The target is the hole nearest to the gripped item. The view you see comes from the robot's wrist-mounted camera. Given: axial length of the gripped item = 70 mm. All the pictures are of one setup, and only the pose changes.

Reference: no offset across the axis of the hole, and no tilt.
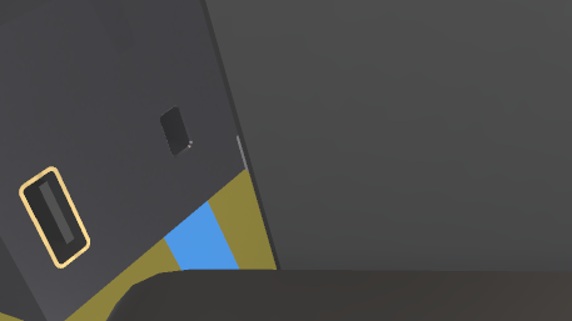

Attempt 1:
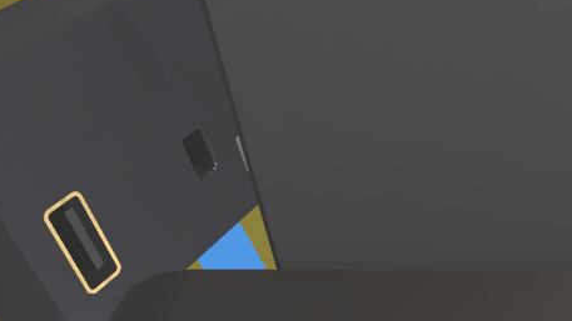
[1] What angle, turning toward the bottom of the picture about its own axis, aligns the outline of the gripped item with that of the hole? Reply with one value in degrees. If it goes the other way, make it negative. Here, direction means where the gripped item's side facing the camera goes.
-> -4
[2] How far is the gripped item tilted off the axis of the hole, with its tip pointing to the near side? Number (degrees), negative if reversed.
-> 4
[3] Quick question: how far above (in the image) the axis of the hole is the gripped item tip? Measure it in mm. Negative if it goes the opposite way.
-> 2
